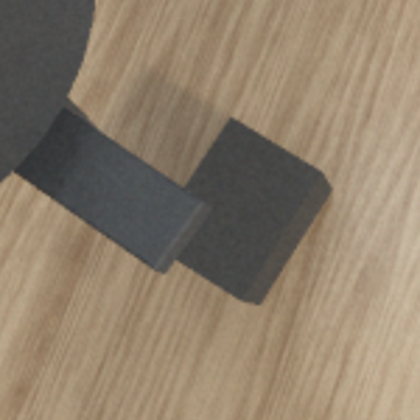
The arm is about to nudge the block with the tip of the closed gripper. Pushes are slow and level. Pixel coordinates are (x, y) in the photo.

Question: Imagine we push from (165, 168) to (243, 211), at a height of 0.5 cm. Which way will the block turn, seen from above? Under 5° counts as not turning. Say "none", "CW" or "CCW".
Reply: none
